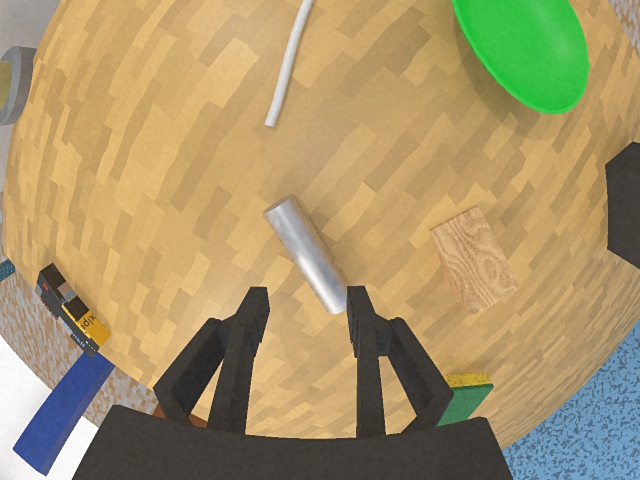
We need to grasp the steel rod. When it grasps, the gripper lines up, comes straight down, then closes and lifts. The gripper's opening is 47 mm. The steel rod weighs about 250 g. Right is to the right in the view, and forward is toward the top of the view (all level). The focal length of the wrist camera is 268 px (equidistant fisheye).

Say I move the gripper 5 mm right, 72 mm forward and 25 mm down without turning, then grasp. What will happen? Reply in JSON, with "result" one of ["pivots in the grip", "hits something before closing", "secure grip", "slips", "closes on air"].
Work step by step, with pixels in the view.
Open fingertips: (276, 171) and (355, 169)
Their height above the table: 9 mm
Way in: clear.
Between the pads: nothing. They close 5 mm to the side of it.
Answer: {"result": "closes on air"}
